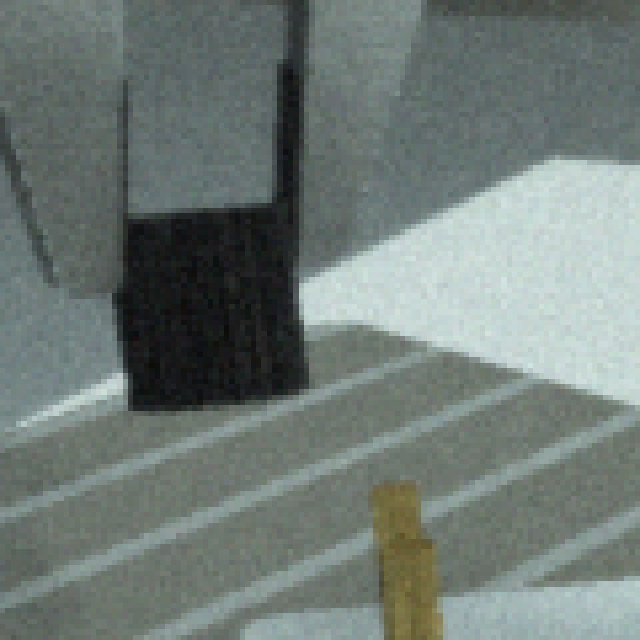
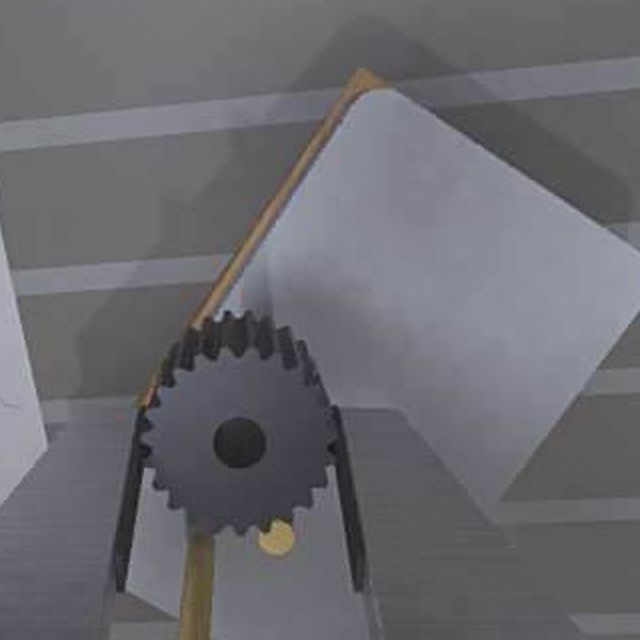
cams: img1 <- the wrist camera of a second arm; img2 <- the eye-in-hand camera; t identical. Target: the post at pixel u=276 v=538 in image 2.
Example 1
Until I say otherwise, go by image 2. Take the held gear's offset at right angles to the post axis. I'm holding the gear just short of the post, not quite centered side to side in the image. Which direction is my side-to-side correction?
Rightward.
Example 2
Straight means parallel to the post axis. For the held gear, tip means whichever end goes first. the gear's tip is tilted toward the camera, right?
no
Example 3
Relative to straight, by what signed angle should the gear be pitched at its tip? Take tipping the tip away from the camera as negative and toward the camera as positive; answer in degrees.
+3°
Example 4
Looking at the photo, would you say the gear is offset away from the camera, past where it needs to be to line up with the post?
No
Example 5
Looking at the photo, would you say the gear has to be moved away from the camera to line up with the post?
Yes
